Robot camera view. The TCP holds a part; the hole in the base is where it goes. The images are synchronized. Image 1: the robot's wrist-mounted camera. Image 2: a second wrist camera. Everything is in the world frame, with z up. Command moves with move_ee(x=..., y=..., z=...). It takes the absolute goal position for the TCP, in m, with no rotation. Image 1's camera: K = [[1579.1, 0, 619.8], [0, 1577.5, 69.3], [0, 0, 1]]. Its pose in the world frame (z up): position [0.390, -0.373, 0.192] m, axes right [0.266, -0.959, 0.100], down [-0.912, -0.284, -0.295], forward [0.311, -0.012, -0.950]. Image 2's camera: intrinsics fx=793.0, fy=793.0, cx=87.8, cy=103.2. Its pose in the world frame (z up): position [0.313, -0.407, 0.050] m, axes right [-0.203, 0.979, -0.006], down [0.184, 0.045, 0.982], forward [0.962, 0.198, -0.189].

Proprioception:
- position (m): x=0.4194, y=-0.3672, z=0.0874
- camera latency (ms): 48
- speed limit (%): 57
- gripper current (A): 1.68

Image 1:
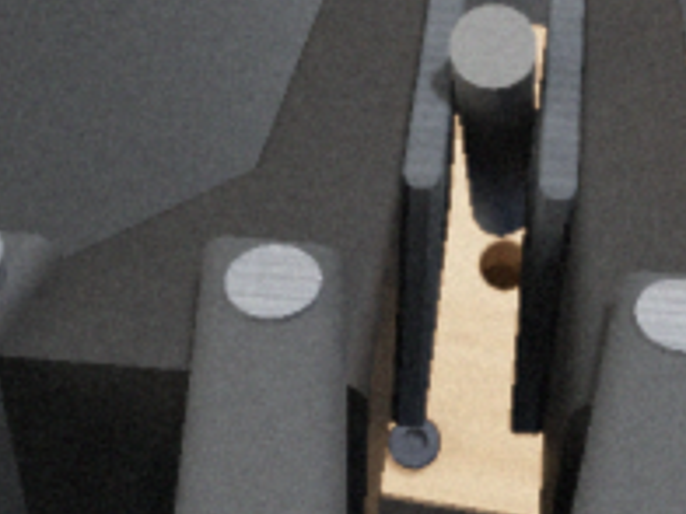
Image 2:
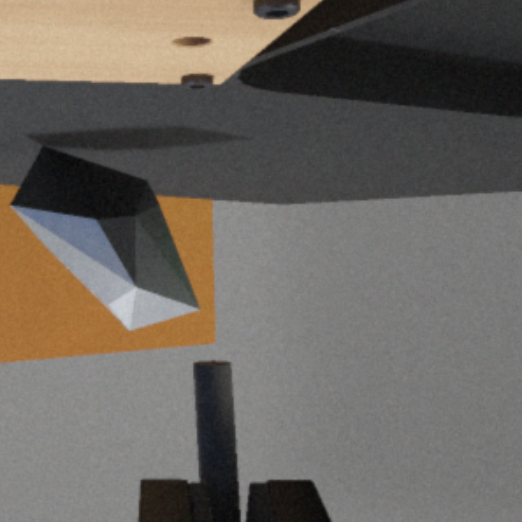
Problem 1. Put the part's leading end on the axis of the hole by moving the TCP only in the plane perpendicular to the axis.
move_ee(x=0.4230, y=-0.3679, z=0.0874)
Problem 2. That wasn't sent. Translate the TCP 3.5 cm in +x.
move_ee(x=0.4544, y=-0.3672, z=0.0874)
